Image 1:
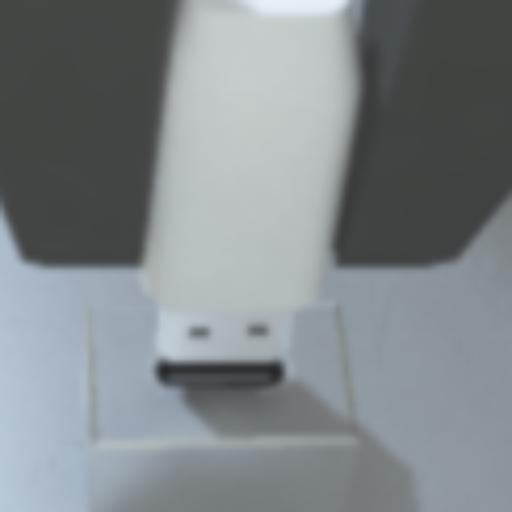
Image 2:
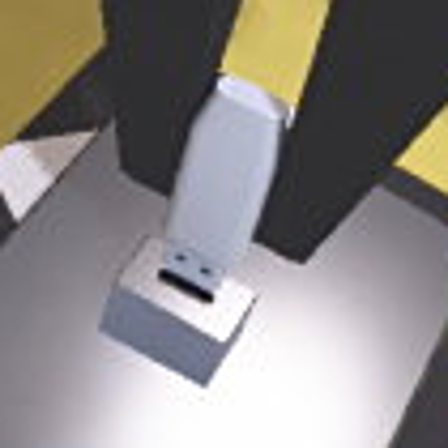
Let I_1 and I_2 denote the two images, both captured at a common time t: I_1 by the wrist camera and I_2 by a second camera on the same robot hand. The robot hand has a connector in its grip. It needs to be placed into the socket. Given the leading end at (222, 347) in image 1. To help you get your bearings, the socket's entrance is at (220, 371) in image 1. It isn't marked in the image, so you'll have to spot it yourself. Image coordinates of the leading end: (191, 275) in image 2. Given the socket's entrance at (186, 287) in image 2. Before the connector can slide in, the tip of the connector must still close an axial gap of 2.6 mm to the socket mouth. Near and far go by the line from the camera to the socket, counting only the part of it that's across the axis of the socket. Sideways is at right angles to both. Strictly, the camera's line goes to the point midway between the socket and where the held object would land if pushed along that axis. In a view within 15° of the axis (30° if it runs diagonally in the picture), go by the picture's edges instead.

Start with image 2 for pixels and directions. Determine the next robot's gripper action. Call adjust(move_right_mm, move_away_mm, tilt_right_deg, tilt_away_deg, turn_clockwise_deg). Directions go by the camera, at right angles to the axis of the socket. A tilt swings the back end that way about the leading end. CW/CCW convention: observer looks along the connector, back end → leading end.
adjust(0.0, 0.0, 0, 0, 0)
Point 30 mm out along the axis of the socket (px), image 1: (262, 37)
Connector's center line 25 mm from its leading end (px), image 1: (257, 69)
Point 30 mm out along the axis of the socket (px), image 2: (244, 121)
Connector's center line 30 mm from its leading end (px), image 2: (250, 105)
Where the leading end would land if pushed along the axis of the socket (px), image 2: (186, 287)
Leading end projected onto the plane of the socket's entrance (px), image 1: (219, 370)
